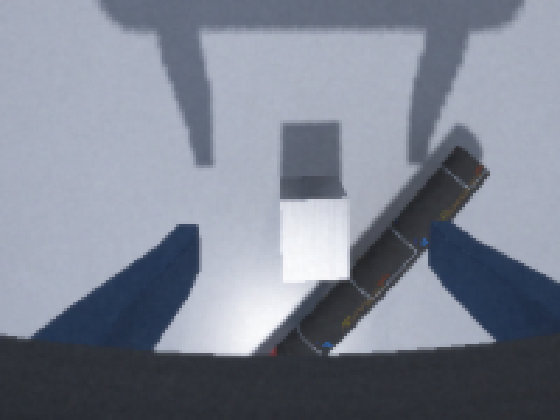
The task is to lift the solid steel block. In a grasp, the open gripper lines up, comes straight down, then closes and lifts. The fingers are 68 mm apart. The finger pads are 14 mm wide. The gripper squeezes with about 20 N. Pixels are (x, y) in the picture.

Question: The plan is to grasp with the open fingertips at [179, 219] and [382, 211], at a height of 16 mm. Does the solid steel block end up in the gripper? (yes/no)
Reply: yes
